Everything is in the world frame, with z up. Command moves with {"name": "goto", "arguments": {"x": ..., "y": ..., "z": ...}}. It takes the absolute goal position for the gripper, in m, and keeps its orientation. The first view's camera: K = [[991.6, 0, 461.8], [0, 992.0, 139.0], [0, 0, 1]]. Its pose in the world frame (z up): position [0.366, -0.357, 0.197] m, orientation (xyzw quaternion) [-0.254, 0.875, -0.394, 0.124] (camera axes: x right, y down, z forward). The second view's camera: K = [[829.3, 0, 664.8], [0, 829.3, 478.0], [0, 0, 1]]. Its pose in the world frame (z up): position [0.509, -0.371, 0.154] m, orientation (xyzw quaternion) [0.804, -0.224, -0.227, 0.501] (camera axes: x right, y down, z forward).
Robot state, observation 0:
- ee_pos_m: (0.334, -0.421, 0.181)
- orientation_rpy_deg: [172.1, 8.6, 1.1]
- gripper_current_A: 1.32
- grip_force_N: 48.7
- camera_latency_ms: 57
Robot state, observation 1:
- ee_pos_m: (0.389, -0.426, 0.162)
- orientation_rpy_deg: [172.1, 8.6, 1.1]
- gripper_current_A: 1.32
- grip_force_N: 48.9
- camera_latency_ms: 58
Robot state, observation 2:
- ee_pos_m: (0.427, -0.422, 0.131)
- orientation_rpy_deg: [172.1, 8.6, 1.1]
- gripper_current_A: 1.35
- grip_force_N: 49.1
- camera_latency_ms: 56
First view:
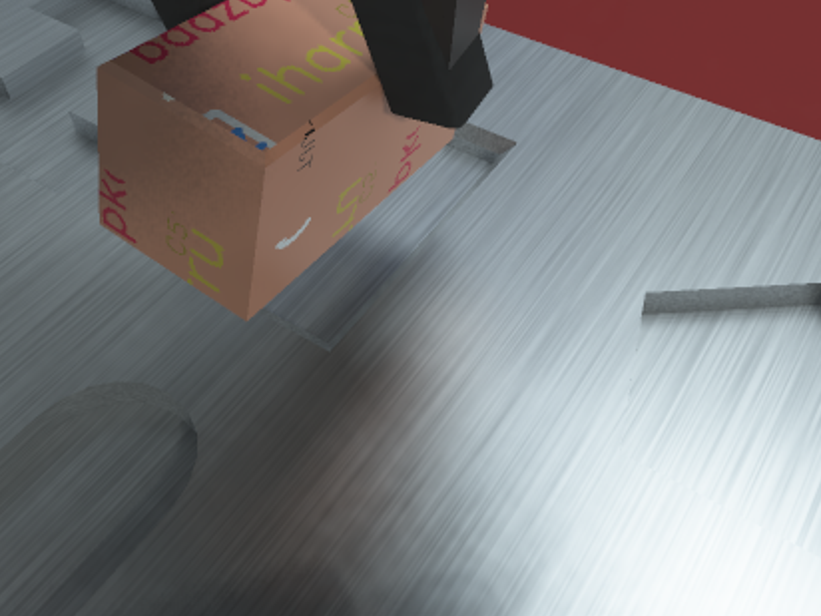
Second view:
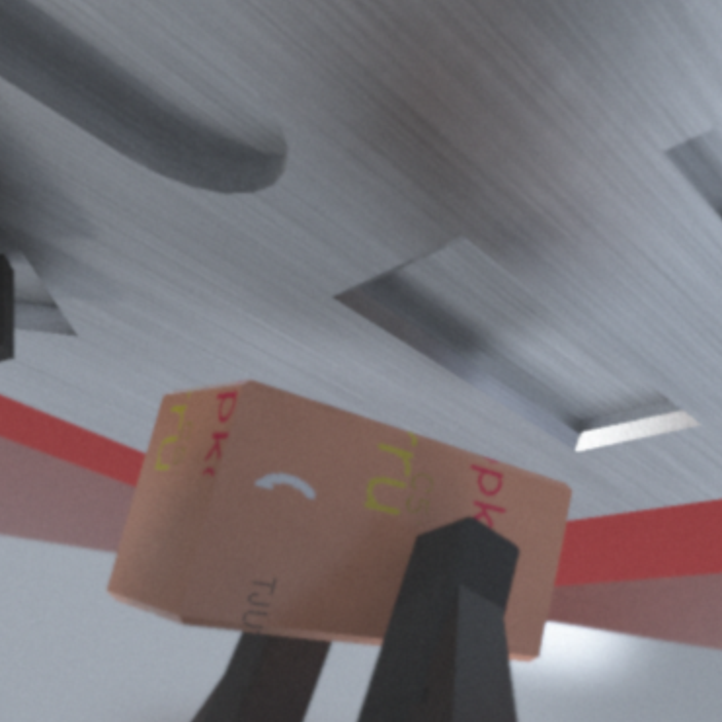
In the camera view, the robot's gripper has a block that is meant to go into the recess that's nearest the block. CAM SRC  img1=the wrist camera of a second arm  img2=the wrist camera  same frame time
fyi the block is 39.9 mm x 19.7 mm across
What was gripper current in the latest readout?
1.35 A
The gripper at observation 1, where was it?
(0.389, -0.426, 0.162)
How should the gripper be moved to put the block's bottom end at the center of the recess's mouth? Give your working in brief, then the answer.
Now at (0.427, -0.422, 0.131)
Move by (0.003, -0.015, -0.018)
x: 0.427 + 0.003 = 0.430
y: -0.422 - 0.015 = -0.437
z: 0.131 - 0.018 = 0.113
Final answer: {"name": "goto", "arguments": {"x": 0.430, "y": -0.437, "z": 0.113}}
